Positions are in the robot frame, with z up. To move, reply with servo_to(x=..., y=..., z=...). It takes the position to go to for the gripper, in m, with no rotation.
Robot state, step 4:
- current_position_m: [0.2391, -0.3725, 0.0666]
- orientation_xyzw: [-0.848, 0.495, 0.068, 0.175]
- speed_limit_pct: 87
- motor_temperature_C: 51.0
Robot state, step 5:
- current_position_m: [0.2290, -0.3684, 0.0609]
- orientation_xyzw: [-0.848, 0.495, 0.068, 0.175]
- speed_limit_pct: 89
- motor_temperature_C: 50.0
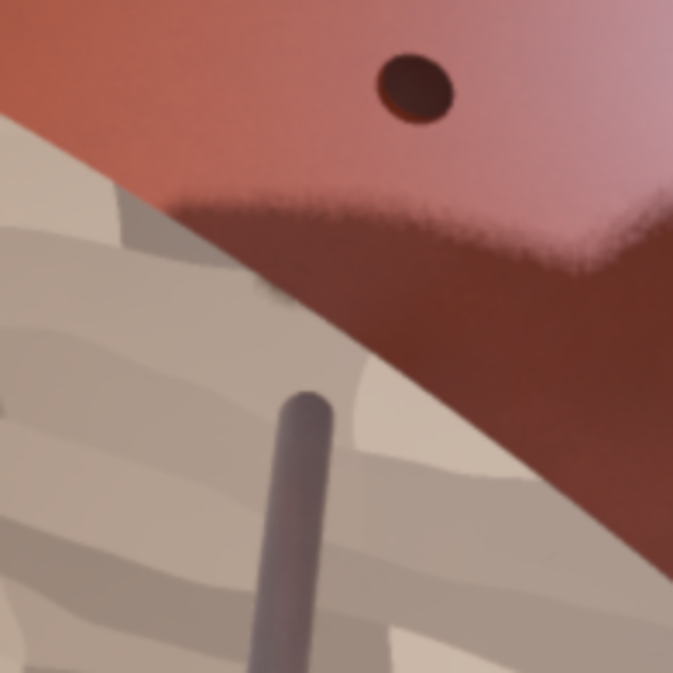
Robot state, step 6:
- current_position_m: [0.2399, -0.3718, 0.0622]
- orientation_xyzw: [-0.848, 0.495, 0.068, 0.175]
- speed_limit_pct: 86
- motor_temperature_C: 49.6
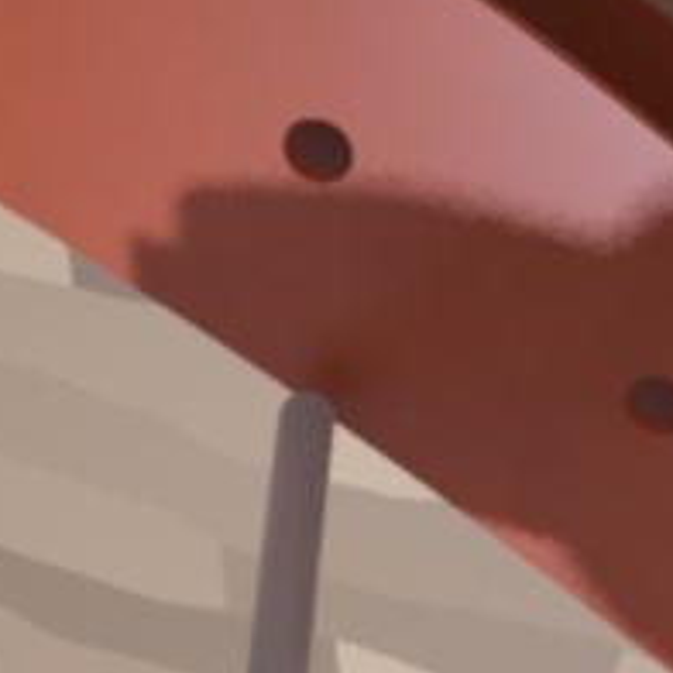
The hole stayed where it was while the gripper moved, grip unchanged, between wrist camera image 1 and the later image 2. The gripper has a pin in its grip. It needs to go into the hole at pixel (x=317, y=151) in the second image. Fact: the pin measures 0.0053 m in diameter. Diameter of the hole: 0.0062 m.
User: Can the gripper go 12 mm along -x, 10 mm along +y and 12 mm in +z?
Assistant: servo_to(x=0.2279, y=-0.3618, z=0.0742)
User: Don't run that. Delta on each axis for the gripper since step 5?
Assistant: [0.0109, -0.0034, 0.0013]
